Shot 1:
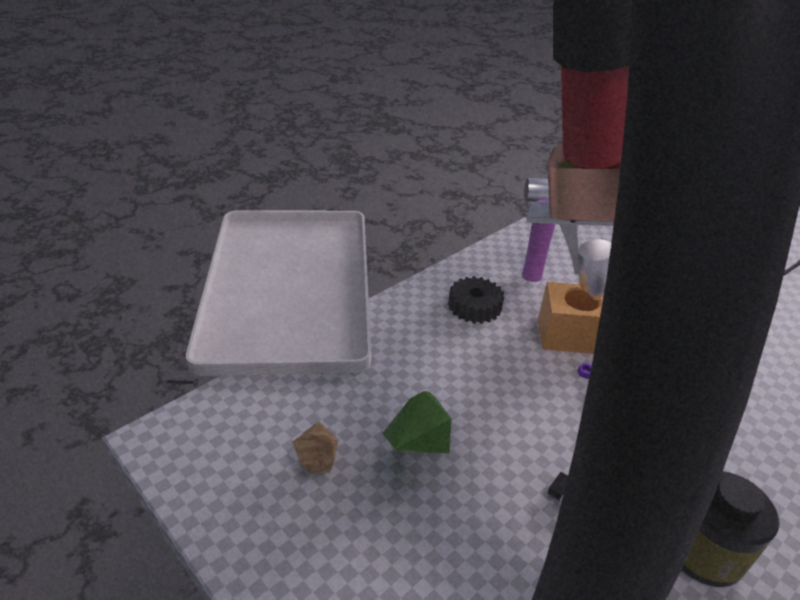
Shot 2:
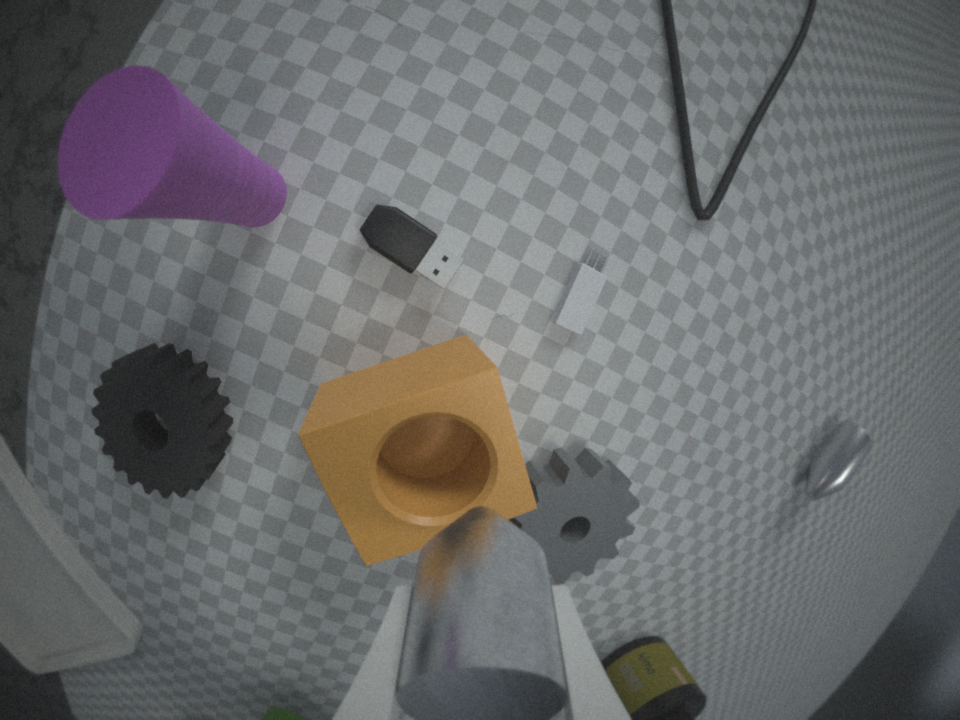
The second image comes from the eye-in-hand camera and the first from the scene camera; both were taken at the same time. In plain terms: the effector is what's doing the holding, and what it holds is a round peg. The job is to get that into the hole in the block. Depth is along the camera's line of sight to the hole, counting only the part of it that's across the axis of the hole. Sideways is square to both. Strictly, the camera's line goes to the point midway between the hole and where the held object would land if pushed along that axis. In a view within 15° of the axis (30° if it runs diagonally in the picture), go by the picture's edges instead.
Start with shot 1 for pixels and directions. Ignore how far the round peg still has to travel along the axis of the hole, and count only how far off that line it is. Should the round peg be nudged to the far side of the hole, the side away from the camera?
Yes
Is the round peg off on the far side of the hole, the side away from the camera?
No
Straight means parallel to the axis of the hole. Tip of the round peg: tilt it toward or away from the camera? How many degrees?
Toward, 6°
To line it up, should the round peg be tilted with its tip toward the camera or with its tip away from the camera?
Tilt it 6° with its tip toward the camera.
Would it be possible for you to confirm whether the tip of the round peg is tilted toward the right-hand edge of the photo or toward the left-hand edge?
It is tilted toward the right-hand edge.
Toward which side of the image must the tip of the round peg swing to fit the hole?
Left
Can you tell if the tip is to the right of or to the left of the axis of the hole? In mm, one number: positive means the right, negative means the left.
10.8
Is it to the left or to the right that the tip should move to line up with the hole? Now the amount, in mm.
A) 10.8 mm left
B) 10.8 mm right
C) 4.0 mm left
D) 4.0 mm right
A
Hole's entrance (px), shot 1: (582, 298)
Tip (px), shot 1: (595, 296)
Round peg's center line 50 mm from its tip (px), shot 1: (596, 252)
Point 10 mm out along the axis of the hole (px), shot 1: (584, 290)
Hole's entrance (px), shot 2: (434, 472)
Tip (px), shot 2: (481, 520)
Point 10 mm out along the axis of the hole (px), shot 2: (439, 491)
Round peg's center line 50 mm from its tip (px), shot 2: (481, 693)
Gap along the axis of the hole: 12.6 mm
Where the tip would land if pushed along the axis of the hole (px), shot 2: (472, 496)
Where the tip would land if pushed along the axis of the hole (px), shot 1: (592, 307)
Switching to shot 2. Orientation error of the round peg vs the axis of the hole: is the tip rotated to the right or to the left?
Right
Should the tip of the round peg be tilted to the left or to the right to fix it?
The tip should be tilted to the left.
